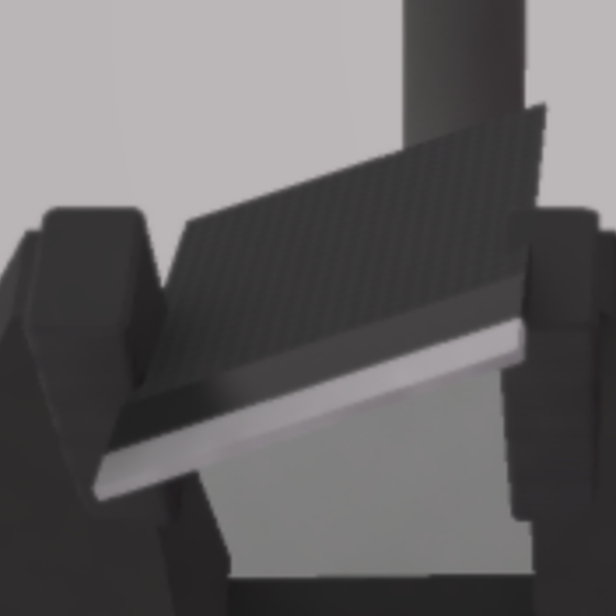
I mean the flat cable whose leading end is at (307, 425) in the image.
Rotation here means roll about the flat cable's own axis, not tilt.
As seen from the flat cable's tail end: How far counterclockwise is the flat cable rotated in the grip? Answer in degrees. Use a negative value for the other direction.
-21
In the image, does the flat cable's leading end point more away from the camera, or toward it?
Toward
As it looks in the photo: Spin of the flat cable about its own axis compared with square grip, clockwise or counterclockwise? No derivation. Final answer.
Counterclockwise
